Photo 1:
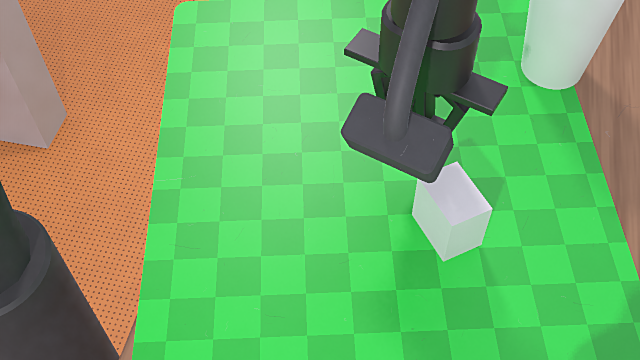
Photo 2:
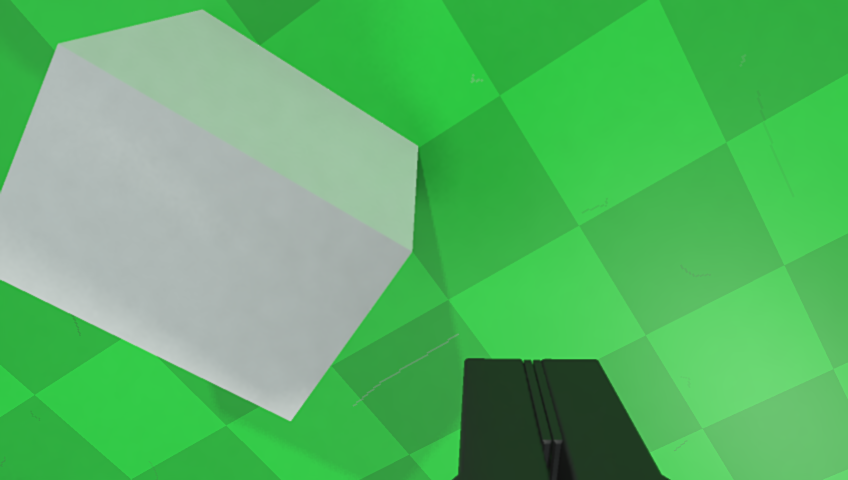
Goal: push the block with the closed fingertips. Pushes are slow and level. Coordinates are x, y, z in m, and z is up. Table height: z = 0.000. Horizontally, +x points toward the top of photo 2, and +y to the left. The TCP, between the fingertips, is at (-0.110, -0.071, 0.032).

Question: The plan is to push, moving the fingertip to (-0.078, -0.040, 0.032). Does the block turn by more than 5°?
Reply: Yes
